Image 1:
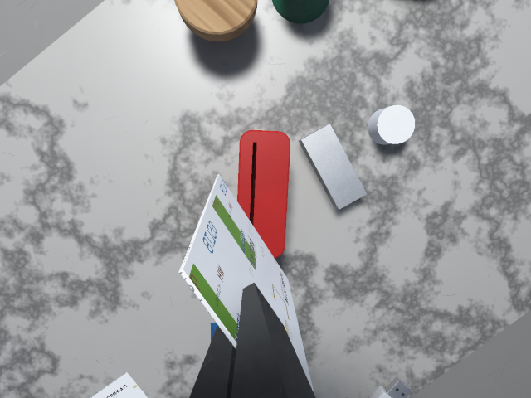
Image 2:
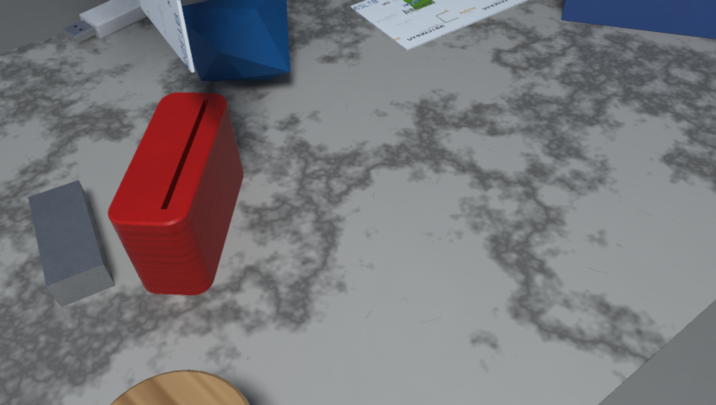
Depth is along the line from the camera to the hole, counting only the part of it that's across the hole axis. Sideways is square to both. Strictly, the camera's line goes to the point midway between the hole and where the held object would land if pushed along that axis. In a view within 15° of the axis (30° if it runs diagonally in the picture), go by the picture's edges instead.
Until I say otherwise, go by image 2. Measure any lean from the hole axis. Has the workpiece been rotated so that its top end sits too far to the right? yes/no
yes
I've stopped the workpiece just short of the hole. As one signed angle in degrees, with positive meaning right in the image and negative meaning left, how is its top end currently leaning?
4°
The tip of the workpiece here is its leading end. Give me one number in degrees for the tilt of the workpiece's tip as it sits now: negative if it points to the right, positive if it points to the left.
+4°
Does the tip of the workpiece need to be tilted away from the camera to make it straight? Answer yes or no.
yes
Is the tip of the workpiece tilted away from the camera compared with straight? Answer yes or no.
no
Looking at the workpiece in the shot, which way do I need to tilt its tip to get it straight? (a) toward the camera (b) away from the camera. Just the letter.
b
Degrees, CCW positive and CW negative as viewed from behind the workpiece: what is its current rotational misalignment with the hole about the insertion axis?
34°
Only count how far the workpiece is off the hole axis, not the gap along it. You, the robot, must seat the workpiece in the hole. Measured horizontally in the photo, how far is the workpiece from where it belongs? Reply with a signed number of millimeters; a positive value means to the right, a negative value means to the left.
+4 mm
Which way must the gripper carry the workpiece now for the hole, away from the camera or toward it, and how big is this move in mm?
Toward the camera, 8 mm.
